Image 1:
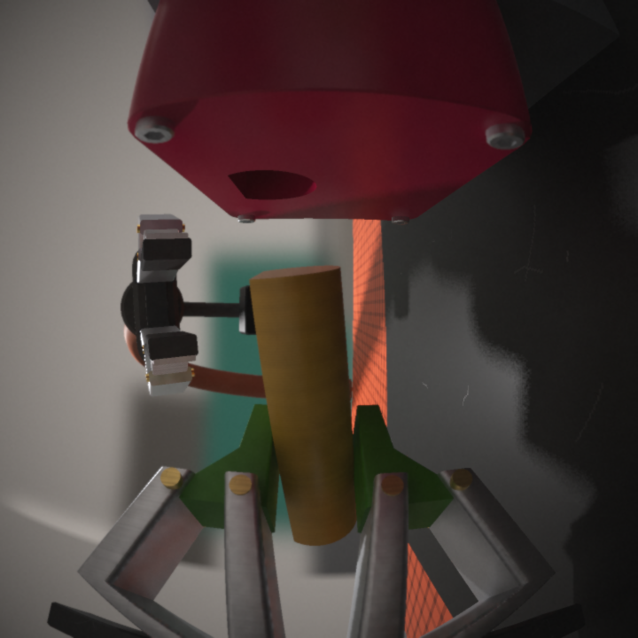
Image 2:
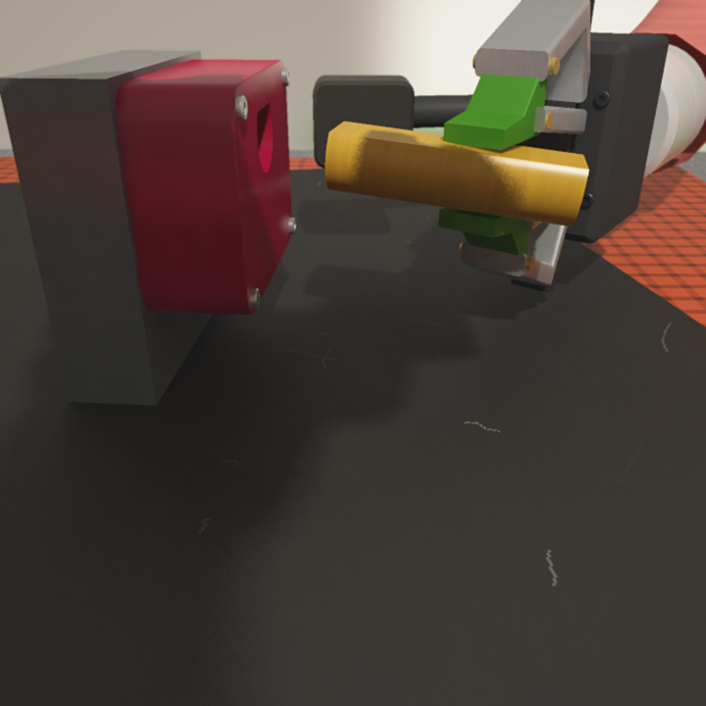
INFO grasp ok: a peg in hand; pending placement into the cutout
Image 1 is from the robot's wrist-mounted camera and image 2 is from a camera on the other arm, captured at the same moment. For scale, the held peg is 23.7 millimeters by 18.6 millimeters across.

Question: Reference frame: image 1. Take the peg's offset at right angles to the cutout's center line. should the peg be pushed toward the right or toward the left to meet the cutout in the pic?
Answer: toward the left

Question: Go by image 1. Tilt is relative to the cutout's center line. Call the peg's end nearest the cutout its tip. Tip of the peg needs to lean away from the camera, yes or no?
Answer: Yes

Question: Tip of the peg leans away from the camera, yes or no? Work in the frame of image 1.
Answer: No

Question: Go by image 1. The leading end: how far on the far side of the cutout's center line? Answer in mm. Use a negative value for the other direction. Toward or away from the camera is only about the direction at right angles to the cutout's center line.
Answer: -3.2

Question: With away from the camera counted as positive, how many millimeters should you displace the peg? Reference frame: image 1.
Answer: 3.2 mm

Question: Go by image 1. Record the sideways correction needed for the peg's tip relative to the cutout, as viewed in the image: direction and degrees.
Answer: Right, 7°

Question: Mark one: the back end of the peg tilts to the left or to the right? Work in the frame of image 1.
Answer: right
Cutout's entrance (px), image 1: (265, 186)
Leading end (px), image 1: (287, 271)
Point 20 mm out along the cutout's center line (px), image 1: (264, 270)
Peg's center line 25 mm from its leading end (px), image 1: (299, 376)
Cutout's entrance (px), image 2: (265, 131)
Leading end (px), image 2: (335, 149)
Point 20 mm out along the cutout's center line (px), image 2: (332, 132)
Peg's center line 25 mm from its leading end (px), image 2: (417, 161)
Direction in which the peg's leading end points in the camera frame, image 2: [-0.97, -0.18, 0.14]
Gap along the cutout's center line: 20.4 mm
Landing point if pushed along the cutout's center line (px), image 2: (268, 148)
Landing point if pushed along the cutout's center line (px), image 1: (288, 183)
